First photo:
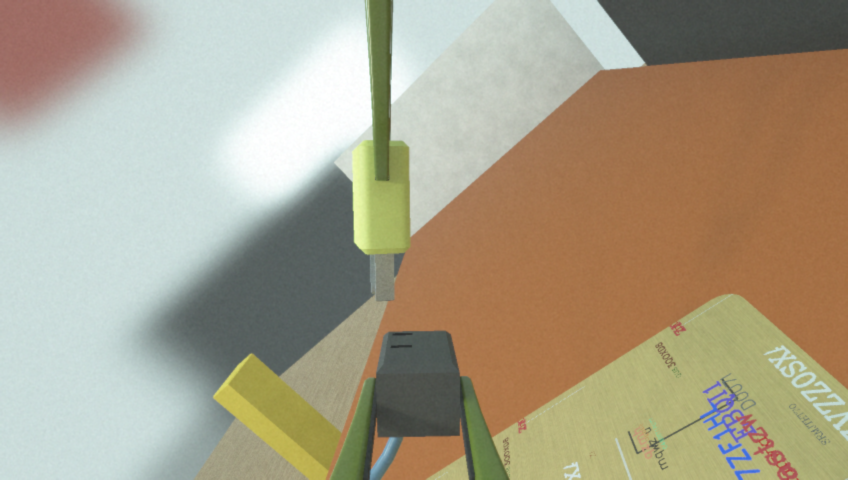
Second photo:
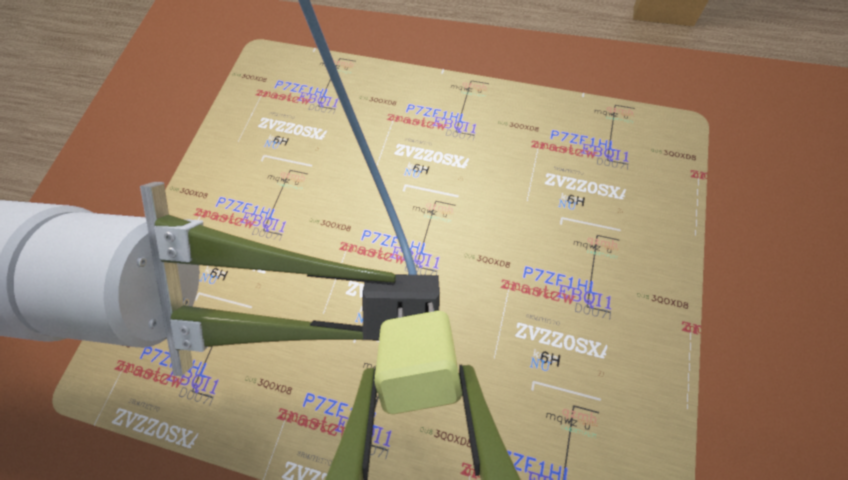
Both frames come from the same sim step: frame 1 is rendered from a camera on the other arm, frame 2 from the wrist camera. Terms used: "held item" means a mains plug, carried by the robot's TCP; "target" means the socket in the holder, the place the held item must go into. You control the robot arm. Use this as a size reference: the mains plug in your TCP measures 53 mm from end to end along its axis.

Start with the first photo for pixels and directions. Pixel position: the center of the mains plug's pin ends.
[382, 296]
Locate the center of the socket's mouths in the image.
[401, 340]
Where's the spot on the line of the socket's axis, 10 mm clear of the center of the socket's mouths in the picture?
[401, 312]
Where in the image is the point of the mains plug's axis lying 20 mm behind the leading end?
[381, 240]
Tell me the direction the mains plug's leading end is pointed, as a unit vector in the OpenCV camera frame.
[0.01, 0.99, 0.11]
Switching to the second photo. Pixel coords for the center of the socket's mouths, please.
[413, 308]
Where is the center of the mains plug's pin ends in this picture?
[416, 311]
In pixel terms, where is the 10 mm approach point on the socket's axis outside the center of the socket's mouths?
[413, 319]
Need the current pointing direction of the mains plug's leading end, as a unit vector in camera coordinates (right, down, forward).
[-0.03, -0.33, 0.94]
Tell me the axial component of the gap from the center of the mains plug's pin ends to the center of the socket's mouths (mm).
15.5
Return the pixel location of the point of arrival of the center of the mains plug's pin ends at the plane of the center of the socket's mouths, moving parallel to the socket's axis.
[417, 295]
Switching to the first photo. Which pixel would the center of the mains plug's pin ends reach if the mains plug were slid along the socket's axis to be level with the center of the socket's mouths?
[383, 339]
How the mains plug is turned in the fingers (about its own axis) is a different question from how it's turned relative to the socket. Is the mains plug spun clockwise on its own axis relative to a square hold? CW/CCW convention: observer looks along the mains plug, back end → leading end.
no
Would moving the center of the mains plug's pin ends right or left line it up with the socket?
right
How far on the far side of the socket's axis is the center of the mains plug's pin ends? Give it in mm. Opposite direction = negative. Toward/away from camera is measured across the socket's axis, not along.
1.8
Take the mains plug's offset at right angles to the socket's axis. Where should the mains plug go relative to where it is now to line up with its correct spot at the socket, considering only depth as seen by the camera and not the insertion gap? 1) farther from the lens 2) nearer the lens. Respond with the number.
2
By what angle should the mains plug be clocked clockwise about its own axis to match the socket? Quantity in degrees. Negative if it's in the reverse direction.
12.3
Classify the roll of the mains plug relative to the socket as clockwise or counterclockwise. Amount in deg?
12.3° counterclockwise
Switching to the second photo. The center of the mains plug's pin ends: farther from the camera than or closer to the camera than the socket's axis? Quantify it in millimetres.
6.7 mm closer
